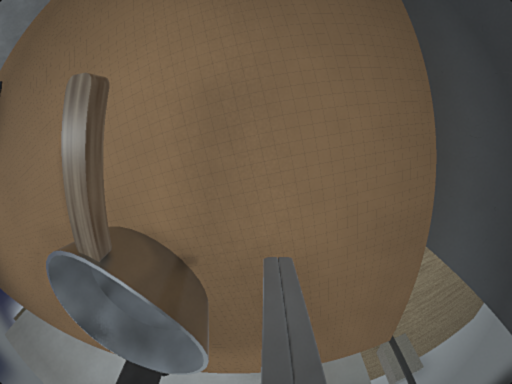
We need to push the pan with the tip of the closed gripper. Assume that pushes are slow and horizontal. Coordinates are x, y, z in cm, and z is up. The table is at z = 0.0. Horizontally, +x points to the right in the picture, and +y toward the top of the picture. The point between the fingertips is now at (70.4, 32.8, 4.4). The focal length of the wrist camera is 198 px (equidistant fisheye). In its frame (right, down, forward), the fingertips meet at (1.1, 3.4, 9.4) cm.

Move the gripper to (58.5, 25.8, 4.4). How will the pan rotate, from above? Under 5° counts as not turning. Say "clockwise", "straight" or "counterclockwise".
straight

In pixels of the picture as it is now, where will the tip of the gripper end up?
(124, 313)

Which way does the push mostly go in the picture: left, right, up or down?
left
